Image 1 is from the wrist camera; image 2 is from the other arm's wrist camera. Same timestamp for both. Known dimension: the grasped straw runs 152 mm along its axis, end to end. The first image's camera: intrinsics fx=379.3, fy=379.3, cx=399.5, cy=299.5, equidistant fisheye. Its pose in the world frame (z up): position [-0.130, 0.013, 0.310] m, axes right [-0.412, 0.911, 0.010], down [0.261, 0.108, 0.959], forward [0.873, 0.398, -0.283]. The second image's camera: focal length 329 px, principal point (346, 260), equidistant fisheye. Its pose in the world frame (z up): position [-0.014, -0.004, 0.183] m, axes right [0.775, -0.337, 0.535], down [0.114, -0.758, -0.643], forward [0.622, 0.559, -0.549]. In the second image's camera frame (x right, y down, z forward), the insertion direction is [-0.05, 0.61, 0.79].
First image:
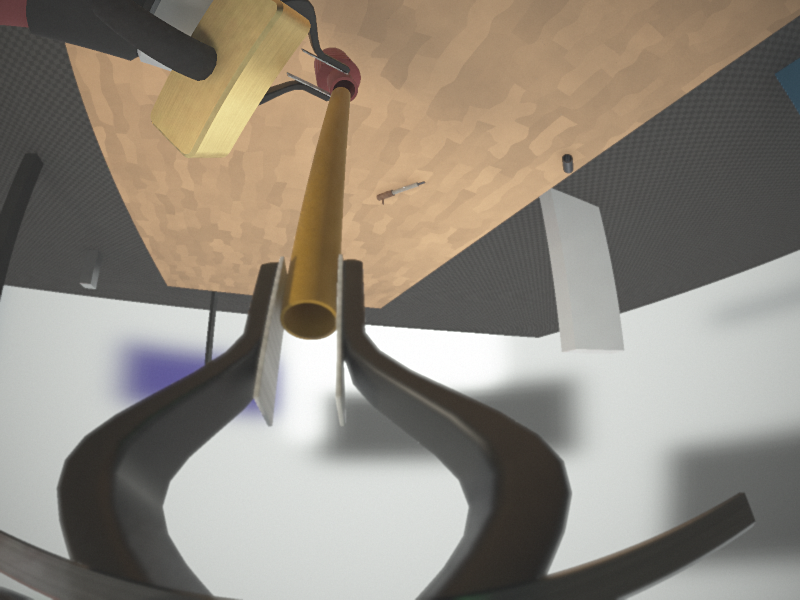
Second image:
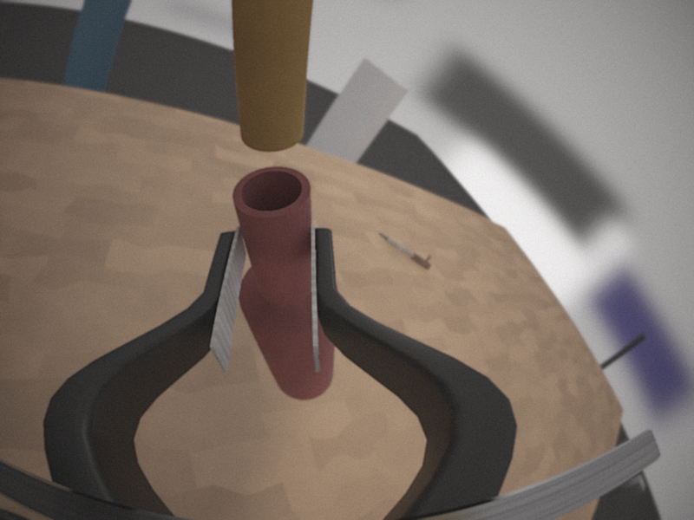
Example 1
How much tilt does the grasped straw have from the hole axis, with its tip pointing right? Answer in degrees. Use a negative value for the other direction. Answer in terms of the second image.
-3

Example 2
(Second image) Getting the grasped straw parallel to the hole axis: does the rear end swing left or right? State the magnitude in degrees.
Left, 3 degrees

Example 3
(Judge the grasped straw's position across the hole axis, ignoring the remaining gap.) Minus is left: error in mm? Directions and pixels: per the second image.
1 mm

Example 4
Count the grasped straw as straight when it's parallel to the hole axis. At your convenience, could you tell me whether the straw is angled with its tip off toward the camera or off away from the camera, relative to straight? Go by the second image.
Away

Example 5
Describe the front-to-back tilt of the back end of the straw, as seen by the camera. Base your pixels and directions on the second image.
Leaning toward the camera

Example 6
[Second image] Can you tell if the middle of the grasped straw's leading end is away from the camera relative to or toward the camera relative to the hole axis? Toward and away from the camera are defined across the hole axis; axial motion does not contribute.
Toward

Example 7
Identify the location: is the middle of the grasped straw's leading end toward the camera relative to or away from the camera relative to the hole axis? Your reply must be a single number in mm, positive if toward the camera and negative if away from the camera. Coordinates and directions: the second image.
3

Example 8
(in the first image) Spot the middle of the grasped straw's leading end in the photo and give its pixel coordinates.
(340, 96)

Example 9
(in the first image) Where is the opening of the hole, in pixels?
(344, 90)

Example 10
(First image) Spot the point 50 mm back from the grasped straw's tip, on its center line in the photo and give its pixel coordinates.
(335, 125)

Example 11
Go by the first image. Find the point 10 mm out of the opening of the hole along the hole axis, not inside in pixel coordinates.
(345, 94)

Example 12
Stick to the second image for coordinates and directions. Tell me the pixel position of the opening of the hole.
(271, 189)

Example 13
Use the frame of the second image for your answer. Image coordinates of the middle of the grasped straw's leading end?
(271, 132)

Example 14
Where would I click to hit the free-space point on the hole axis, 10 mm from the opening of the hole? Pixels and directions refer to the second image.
(265, 146)

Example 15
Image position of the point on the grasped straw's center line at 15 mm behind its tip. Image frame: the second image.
(271, 45)

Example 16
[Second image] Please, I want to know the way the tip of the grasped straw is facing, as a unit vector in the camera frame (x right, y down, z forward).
[-0.13, 0.52, 0.84]

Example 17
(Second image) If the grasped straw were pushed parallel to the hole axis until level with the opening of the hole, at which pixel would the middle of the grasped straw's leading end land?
(279, 197)

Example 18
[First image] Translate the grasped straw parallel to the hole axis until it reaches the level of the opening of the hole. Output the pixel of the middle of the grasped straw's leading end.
(338, 90)
